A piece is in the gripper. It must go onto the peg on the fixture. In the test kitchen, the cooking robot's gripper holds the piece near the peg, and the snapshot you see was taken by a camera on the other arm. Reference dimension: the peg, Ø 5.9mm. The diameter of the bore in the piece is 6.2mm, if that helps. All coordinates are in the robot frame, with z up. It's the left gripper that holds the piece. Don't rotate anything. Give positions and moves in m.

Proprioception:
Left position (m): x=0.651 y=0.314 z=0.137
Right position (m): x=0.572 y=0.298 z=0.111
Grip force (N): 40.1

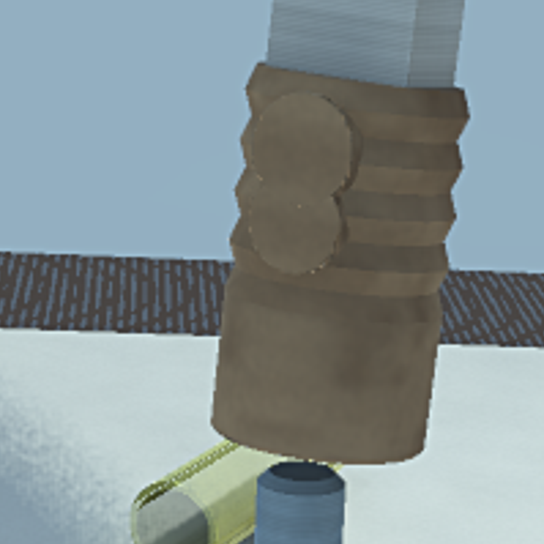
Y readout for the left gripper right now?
0.314

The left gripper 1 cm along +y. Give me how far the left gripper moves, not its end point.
x=0.000 y=0.010 z=0.000

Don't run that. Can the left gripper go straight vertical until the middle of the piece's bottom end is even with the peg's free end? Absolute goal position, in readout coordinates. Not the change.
x=0.651 y=0.314 z=0.134
